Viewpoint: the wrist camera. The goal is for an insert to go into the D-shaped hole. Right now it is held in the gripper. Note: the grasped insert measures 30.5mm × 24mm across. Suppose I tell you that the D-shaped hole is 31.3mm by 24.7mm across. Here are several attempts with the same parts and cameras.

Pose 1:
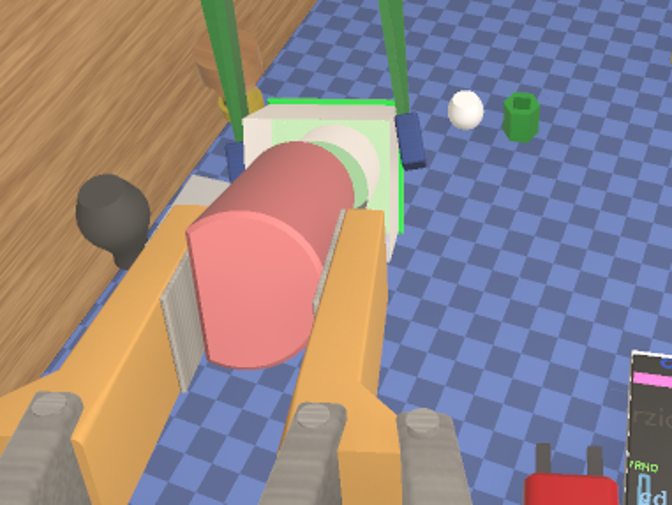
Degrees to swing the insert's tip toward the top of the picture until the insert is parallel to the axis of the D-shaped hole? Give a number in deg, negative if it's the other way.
0

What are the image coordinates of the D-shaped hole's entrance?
(317, 191)

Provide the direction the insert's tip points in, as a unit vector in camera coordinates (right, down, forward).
[-0.02, -0.26, 0.97]

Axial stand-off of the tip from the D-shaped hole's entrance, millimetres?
29 mm

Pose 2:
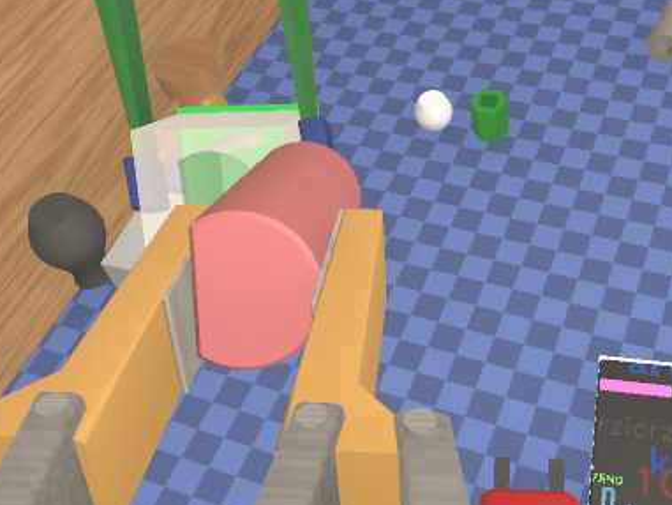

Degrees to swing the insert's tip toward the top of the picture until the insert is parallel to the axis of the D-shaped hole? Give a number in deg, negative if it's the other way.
0

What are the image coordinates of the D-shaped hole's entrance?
(214, 204)

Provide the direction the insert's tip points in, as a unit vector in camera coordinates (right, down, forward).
[0.01, -0.26, 0.97]

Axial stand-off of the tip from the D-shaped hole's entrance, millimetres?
12 mm

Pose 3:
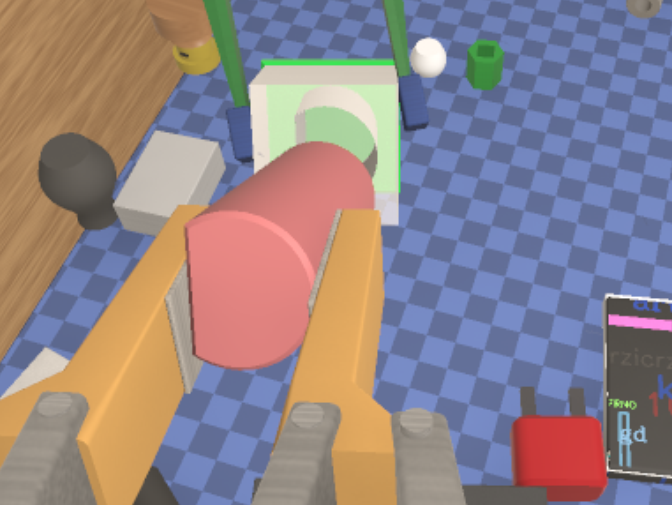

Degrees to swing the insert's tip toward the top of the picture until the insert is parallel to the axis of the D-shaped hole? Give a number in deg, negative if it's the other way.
+4

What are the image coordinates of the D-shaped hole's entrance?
(326, 157)

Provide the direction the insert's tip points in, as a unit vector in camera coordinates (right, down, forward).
[0.07, -0.26, 0.96]

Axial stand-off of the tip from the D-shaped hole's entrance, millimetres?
Unclear when looking along the axis: about 15 to 42 mm. A look from the side would settle it.

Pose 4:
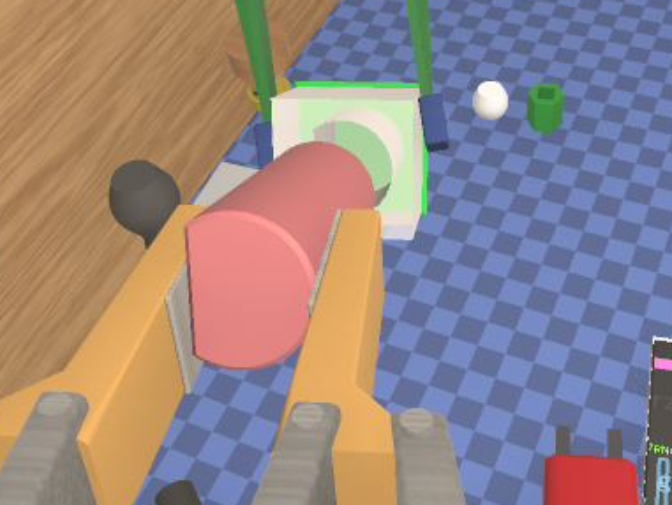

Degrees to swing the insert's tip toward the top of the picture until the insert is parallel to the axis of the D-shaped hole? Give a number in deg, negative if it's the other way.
0

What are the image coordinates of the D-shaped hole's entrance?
(342, 170)

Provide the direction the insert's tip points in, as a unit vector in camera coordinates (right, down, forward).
[0.07, -0.26, 0.96]

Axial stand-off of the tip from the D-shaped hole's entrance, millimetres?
Unclear when looking along the axis: about 21 to 49 mm. A look from the side would settle it.

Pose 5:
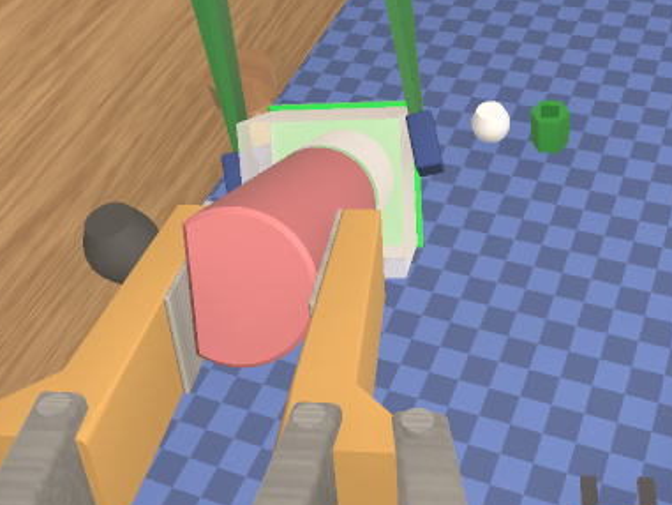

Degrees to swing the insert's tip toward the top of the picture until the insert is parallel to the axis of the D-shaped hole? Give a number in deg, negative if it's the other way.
0

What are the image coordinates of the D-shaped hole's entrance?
(322, 201)

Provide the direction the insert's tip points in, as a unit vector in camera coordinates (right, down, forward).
[0.07, -0.23, 0.97]

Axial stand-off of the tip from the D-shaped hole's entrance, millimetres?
2 mm

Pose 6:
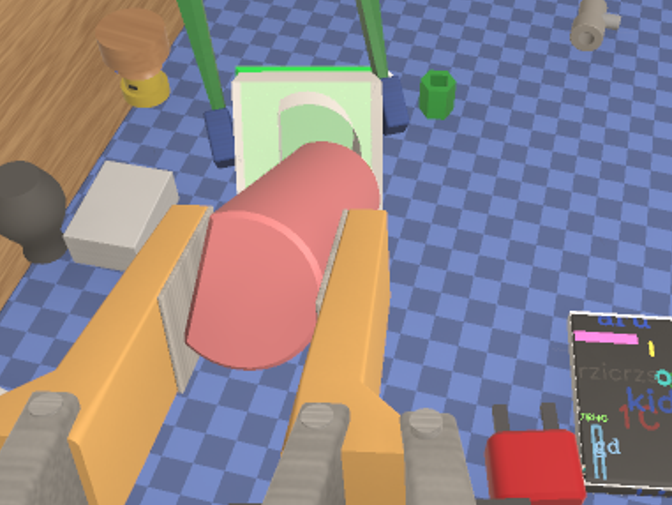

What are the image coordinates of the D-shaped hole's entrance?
(309, 156)

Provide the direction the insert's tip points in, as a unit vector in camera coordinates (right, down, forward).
[0.07, -0.26, 0.96]

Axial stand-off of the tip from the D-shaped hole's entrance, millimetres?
Unclear when looking along the axis: about 13 to 40 mm. A look from the side would settle it.

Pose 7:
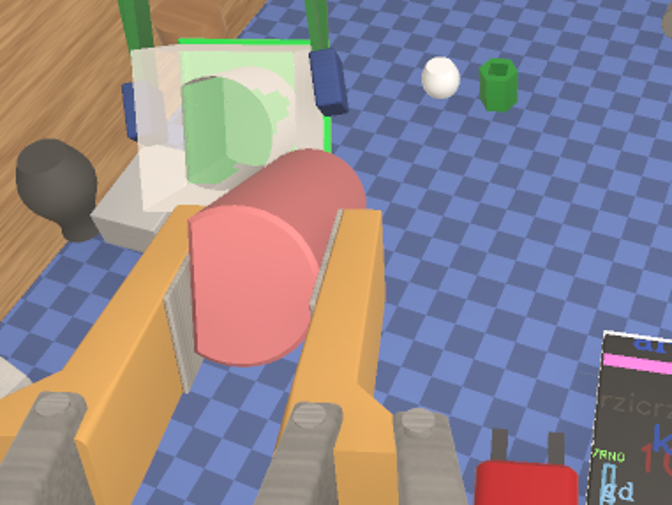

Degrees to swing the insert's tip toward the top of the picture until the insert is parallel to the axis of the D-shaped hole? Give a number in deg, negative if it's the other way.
+2

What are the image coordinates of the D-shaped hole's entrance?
(216, 134)

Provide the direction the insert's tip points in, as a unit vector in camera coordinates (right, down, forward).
[0.03, -0.22, 0.97]

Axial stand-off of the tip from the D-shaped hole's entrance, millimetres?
3 mm

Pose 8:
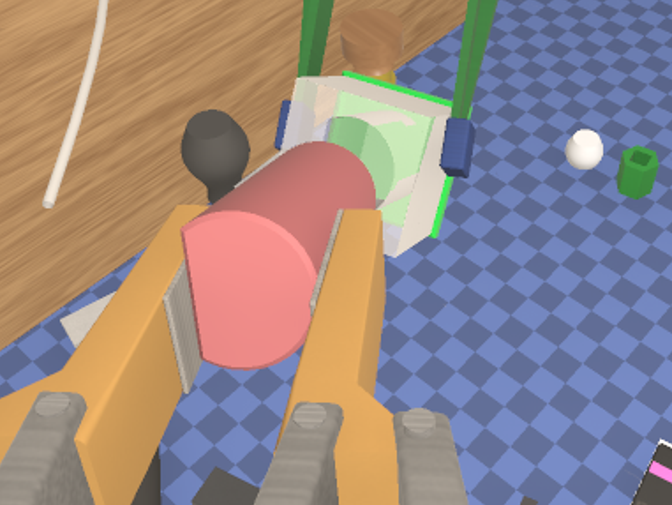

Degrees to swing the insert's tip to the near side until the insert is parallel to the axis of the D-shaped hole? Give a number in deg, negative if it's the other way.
+11

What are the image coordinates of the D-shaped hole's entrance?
(345, 167)

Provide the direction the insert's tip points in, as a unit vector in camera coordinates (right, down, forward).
[0.07, -0.26, 0.96]

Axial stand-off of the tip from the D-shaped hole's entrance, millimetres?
30 mm
